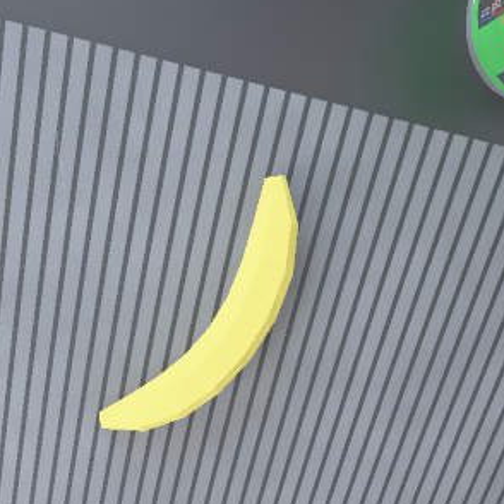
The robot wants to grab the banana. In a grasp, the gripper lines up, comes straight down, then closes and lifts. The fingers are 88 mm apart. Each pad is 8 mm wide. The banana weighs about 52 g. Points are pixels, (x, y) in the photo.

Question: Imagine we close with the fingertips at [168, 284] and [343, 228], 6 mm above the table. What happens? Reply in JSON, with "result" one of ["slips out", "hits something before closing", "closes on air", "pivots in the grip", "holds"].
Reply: {"result": "holds"}
